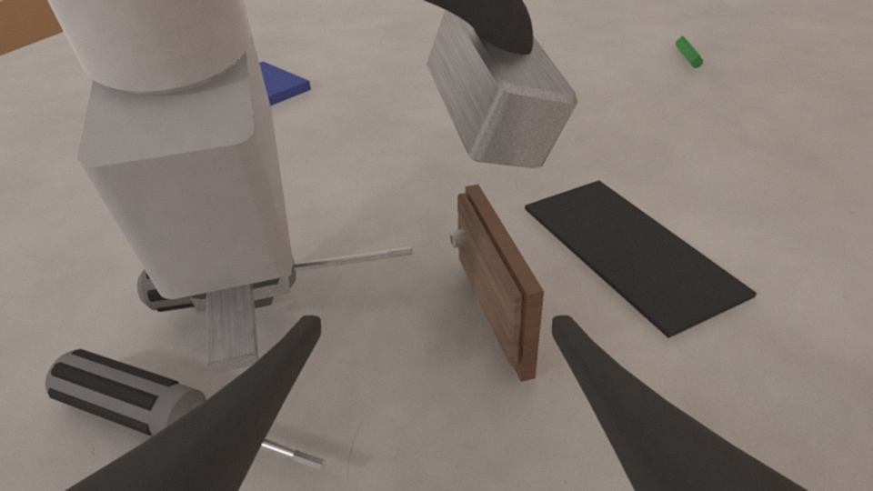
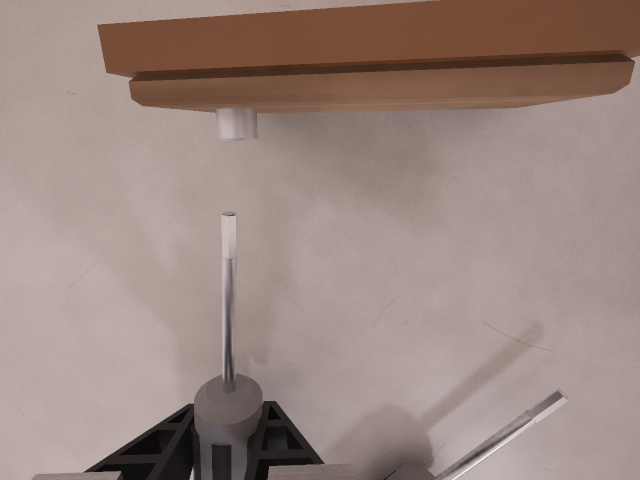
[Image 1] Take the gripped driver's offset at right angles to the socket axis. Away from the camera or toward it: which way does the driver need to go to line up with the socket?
toward
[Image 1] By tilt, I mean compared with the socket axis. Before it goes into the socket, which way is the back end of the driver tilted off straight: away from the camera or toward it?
The back end is tilted 6° away from the camera.
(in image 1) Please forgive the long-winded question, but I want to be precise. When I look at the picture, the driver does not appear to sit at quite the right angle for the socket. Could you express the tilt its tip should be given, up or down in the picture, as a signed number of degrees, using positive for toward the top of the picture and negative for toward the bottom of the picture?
+3°
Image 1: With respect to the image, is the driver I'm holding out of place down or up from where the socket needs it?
down
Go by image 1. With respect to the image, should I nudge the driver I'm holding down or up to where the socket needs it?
up
